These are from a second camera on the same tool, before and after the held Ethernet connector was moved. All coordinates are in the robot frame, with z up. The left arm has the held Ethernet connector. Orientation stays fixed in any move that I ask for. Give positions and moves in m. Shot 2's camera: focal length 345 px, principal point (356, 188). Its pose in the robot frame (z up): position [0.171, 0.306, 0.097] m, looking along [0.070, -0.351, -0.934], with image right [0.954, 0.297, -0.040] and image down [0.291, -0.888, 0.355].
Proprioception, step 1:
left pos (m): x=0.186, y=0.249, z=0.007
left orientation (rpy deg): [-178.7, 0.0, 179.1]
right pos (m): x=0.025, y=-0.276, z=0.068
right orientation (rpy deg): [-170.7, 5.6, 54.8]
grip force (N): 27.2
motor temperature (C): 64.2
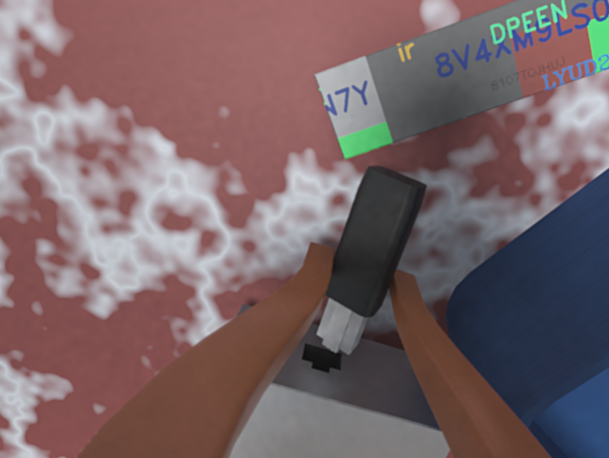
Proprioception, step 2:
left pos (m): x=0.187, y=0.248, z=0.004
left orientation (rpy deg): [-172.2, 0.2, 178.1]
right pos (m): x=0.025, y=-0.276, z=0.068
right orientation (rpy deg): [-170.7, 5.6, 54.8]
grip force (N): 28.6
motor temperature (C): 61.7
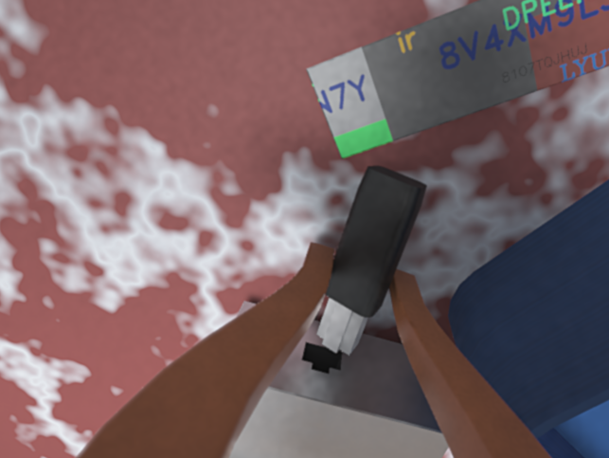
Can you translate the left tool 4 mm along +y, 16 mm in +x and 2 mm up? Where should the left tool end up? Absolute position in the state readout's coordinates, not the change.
x=0.203, y=0.252, z=0.006

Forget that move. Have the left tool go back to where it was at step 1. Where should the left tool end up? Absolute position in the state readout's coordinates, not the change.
x=0.186, y=0.249, z=0.007
